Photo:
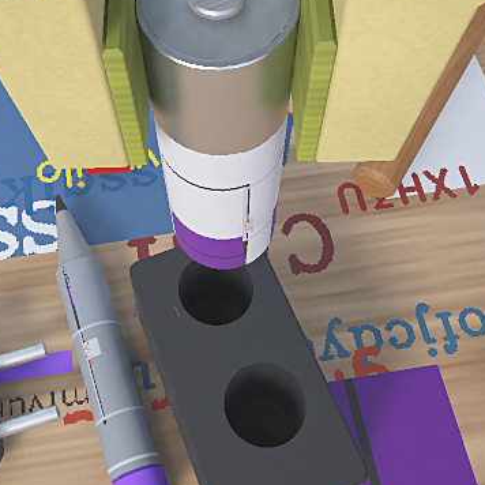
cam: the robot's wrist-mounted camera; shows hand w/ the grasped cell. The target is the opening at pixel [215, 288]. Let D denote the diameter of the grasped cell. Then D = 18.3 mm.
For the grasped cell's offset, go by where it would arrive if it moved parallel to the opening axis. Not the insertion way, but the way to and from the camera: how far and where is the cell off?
16.5 mm too close to the camera
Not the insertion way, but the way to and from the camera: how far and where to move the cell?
16.5 mm farther from the camera
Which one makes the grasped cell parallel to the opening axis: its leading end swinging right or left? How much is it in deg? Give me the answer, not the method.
Left, 1°
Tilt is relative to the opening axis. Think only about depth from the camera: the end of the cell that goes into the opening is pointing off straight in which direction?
Away from the camera
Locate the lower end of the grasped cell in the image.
(223, 221)
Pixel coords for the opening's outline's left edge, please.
(178, 286)
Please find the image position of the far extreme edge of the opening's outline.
(216, 253)
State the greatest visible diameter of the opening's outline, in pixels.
75 px
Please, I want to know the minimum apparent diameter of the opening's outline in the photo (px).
72 px
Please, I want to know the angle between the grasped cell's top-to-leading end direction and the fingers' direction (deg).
0°
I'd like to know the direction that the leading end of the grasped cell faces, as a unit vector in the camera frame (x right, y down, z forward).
[0.07, 0.50, 0.86]
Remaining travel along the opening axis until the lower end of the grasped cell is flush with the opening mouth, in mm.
77.6 mm
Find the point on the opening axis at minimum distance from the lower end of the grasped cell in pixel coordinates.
(218, 142)
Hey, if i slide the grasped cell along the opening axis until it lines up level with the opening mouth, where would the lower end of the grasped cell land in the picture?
(219, 348)
